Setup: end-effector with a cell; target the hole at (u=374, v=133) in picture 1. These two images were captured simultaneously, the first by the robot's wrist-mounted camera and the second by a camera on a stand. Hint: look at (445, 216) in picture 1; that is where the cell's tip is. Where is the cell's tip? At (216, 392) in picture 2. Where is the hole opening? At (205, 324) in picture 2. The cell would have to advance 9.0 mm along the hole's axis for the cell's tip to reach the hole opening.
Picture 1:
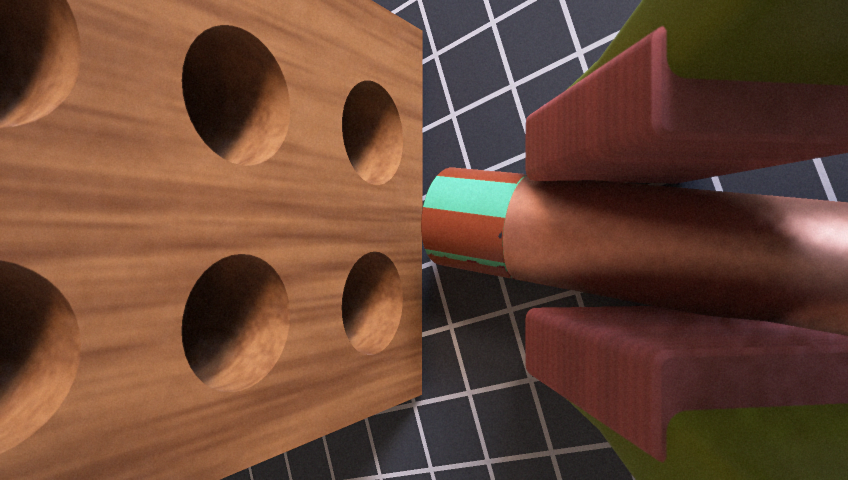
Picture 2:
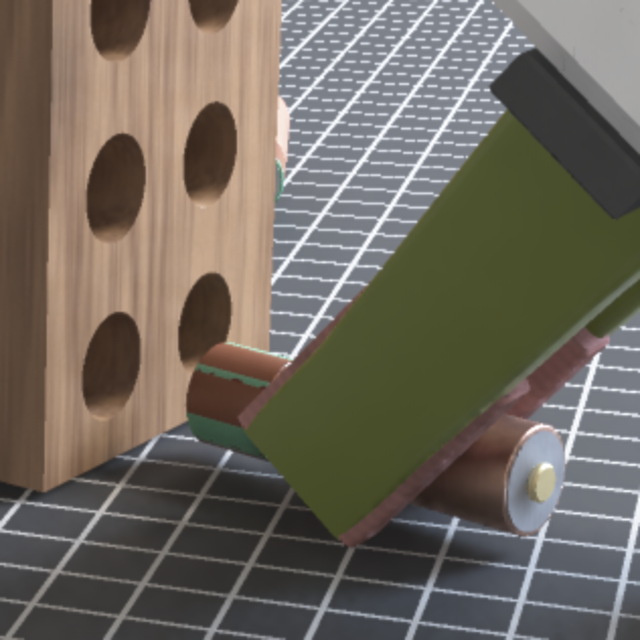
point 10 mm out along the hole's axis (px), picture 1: (433, 126)
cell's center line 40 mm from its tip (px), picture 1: (756, 259)
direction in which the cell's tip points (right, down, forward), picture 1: [-0.84, -0.14, 0.52]
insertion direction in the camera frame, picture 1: [-0.86, 0.00, 0.52]
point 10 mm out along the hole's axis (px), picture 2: (267, 337)
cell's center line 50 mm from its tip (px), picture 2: (536, 481)
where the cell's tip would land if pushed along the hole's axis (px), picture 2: (159, 379)
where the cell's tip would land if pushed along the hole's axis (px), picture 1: (394, 217)
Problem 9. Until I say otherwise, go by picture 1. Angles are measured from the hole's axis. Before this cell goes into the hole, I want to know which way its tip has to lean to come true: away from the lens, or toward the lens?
Toward the lens
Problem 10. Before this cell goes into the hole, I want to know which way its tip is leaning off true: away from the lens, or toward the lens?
Away from the lens
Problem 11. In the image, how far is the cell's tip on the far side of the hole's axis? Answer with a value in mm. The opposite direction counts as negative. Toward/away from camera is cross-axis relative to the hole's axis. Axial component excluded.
3.5
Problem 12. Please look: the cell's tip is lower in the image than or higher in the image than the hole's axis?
lower
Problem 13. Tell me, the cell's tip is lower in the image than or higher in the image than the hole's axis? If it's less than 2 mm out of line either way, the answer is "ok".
lower
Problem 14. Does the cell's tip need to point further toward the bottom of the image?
Yes
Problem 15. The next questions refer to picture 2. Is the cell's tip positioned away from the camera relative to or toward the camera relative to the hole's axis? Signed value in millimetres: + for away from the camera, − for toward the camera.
-9.7
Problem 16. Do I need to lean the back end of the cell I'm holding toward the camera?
No.
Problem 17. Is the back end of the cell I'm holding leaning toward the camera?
Yes.
